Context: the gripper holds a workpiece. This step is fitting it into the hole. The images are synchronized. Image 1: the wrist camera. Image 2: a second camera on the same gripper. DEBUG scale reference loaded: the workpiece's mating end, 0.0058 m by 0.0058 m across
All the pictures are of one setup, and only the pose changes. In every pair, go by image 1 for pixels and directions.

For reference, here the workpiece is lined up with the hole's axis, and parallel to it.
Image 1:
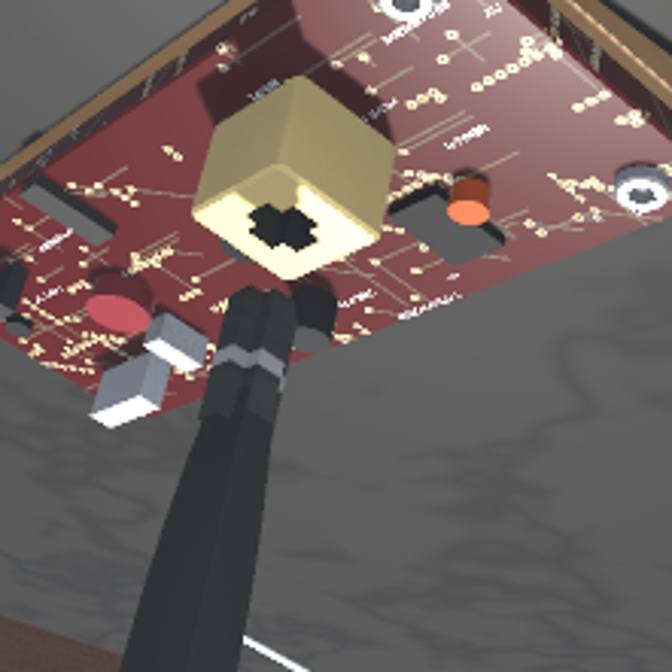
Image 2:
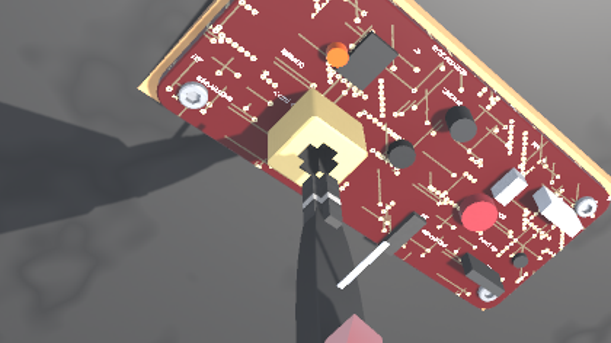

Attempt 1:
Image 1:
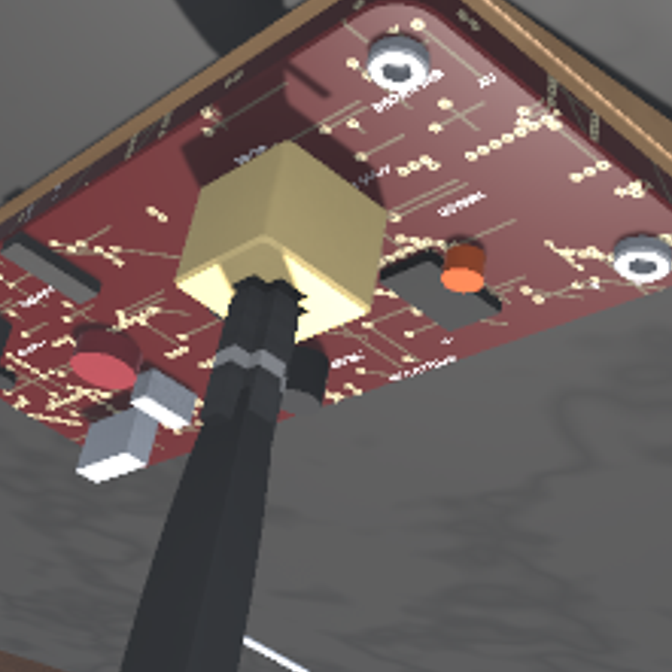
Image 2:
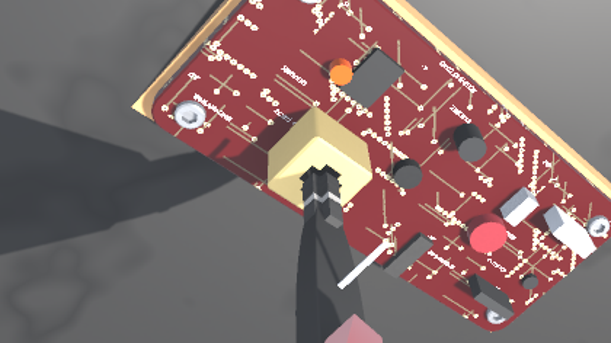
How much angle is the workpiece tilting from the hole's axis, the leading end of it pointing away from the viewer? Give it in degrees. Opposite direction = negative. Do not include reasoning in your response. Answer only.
+0.1

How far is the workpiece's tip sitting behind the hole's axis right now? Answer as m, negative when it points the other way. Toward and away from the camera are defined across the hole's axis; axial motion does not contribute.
0.0000

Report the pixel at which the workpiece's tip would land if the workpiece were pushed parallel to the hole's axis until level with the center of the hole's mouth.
[267, 298]

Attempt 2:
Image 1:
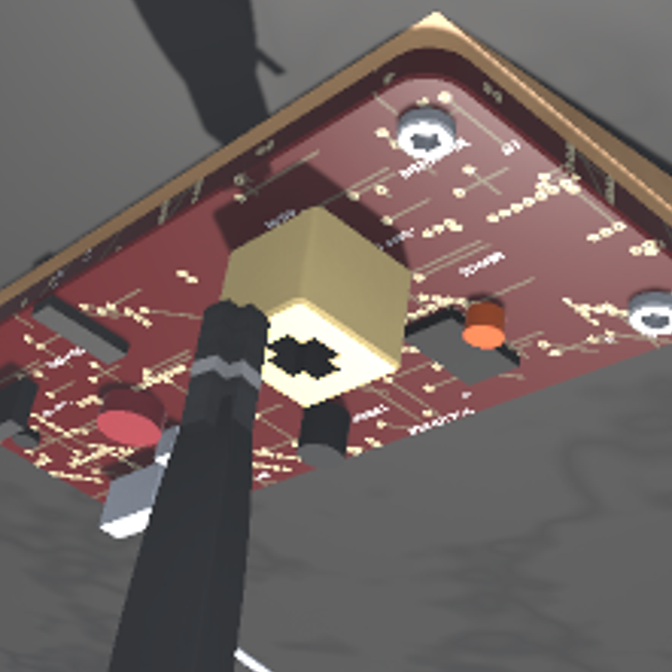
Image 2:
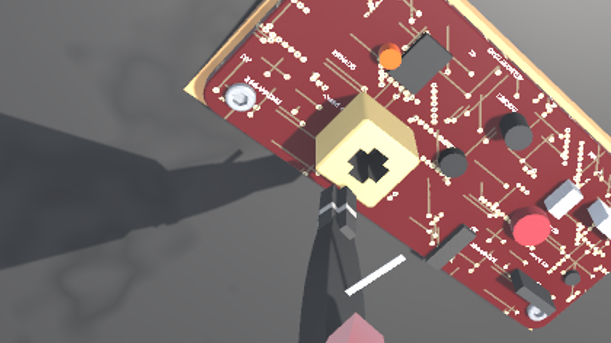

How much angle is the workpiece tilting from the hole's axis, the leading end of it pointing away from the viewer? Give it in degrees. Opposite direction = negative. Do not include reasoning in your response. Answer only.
+2.4

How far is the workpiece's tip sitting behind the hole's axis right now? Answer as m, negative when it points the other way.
-0.0045

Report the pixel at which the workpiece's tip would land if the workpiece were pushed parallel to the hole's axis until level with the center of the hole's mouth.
[237, 315]

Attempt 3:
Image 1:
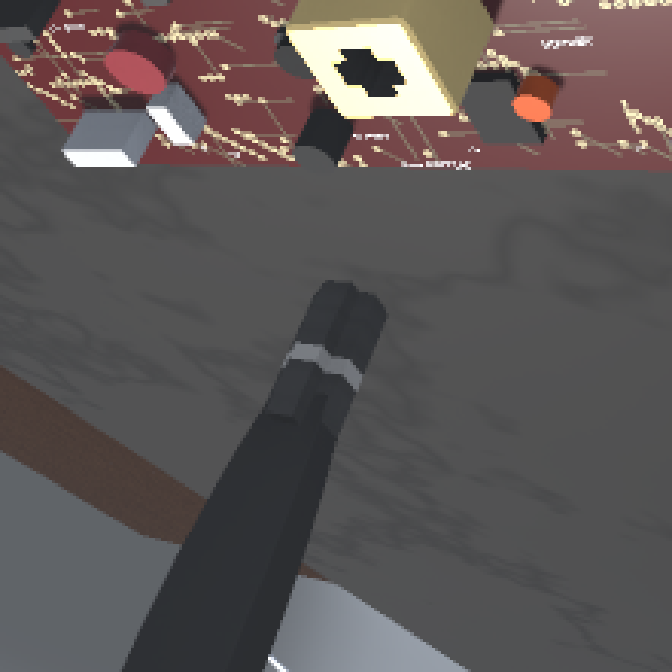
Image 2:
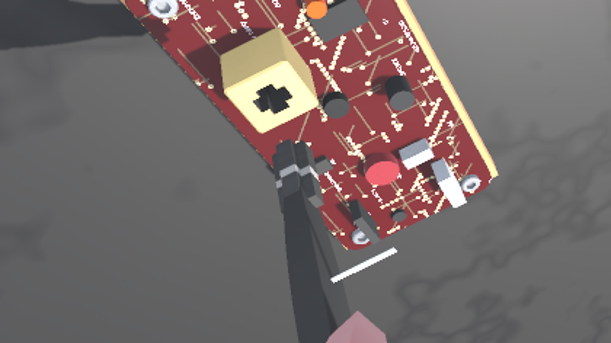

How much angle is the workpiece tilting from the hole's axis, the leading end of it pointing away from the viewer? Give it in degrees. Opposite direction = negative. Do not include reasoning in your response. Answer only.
0.0

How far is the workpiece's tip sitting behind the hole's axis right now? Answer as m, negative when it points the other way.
-0.0006

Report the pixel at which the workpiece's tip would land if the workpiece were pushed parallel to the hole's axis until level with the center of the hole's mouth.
[440, 99]

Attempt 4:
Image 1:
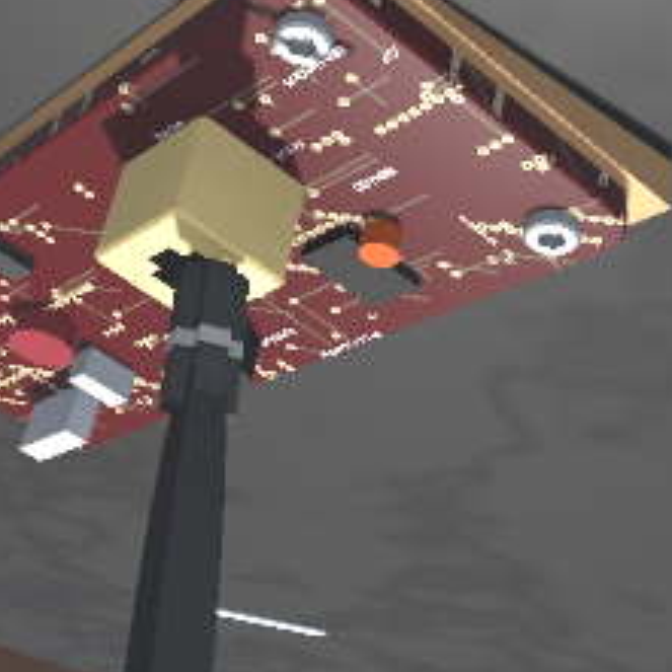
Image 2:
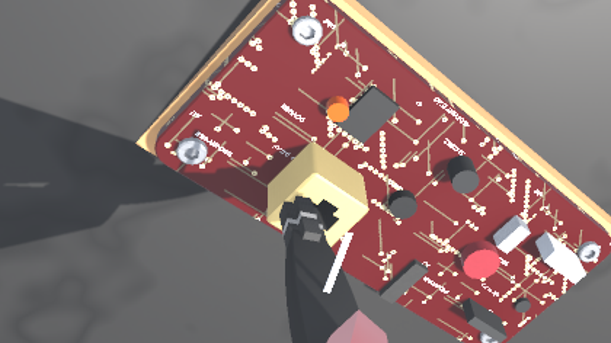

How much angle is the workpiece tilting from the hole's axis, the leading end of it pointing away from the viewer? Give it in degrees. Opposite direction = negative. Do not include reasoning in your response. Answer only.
-4.3

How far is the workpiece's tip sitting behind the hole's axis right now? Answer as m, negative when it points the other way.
-0.0039

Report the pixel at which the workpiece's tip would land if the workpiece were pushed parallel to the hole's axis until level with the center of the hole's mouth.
[218, 255]

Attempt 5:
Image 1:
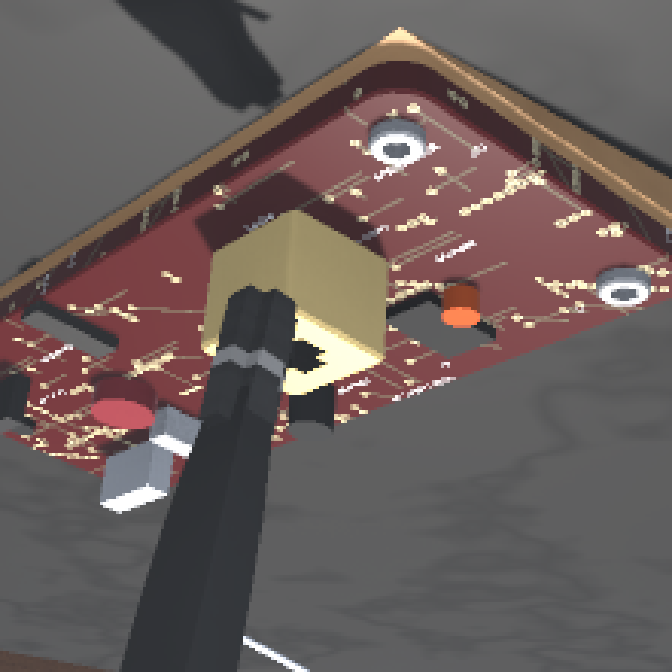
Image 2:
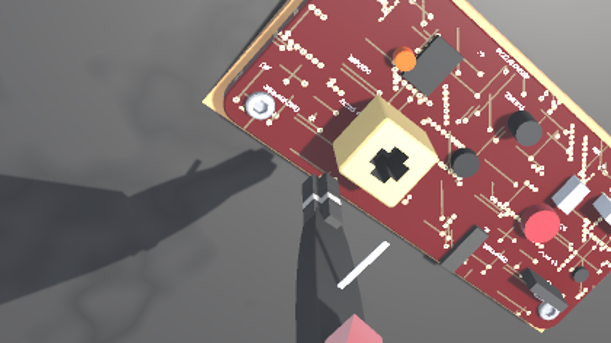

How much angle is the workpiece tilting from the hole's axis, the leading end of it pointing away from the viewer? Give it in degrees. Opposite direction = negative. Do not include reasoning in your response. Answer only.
+2.2

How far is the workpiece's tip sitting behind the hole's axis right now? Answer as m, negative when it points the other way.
-0.0118

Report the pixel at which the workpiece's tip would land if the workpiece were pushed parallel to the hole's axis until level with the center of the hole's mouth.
[266, 287]
